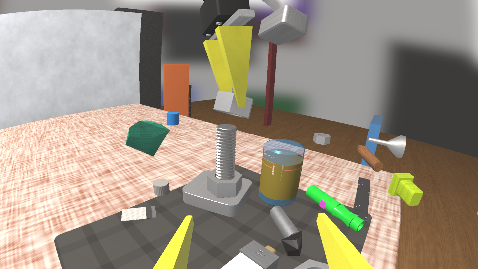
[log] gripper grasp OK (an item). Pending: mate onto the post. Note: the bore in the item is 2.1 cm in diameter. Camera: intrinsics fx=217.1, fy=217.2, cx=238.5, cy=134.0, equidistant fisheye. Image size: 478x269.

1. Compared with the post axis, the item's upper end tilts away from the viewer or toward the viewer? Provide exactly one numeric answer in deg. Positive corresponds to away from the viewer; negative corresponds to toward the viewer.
+14.2
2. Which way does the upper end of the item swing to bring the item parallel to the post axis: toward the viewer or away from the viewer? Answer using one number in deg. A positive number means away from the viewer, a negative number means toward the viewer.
-14.2
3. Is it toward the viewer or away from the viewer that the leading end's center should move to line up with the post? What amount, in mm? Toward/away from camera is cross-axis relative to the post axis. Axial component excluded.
Can't tell exactly from this view: somewhere between 1.0 mm toward and 14.0 mm away. A closer look or another angle would help.
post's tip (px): (226, 126)
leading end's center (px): (231, 114)
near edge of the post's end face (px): (226, 128)
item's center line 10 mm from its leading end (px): (234, 103)
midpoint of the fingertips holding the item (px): (234, 107)
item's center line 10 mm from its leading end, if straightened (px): (232, 103)
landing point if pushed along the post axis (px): (231, 127)
